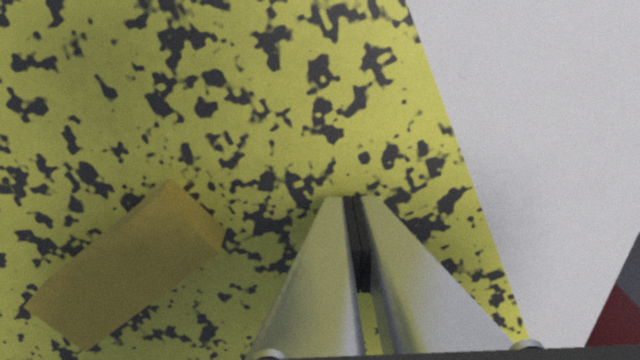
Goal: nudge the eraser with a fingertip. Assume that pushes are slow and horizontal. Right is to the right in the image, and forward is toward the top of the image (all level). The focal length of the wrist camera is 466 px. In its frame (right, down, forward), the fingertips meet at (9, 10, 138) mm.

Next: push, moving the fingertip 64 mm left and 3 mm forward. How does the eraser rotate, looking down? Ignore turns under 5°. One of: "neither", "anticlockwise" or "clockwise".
anticlockwise

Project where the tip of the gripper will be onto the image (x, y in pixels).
(132, 207)

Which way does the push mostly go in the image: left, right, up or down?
left

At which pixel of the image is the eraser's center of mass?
(126, 267)
